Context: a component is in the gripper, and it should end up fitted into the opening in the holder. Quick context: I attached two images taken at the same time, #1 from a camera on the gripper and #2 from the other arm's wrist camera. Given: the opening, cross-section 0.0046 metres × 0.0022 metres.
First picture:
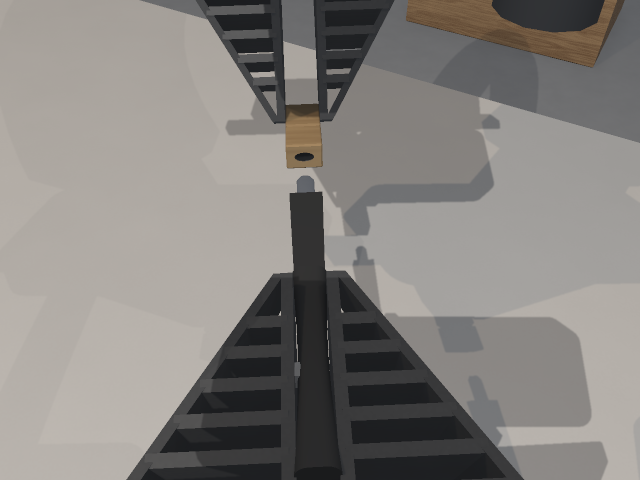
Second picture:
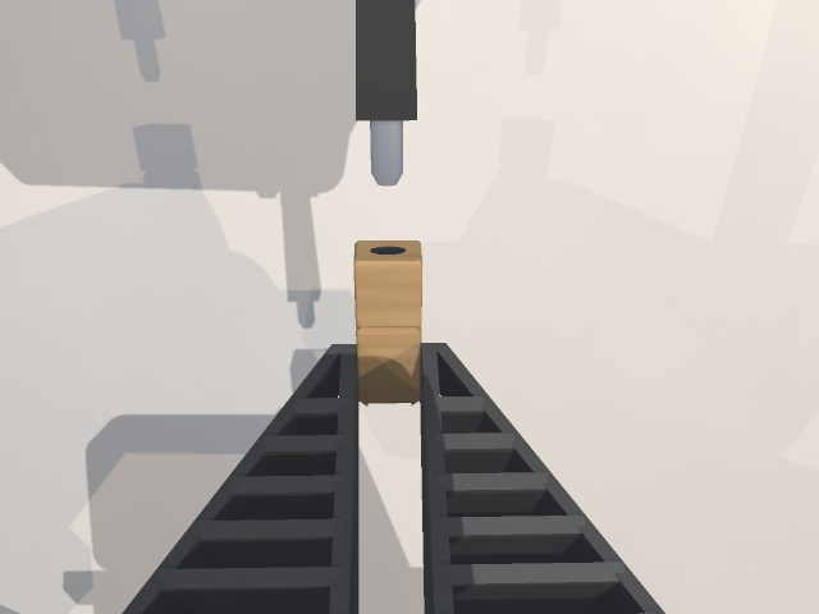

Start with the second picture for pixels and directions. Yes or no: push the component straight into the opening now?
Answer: Yes. It's lined up and straight, so slide it straight in.
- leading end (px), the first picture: [305, 177]
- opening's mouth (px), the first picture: [304, 157]
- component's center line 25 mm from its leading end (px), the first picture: [308, 243]
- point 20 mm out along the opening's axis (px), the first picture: [306, 202]
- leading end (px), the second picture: [387, 184]
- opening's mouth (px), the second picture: [387, 250]
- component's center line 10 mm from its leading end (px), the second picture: [386, 106]
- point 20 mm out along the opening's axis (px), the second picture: [386, 101]
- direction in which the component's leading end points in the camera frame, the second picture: [0.00, 0.86, 0.52]
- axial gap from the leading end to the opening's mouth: 0.0094 m
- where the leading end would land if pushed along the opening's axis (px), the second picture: [387, 250]
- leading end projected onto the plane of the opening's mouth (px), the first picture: [304, 157]

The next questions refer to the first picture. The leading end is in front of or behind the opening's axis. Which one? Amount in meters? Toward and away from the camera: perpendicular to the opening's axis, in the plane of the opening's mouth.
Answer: 0.0000 m
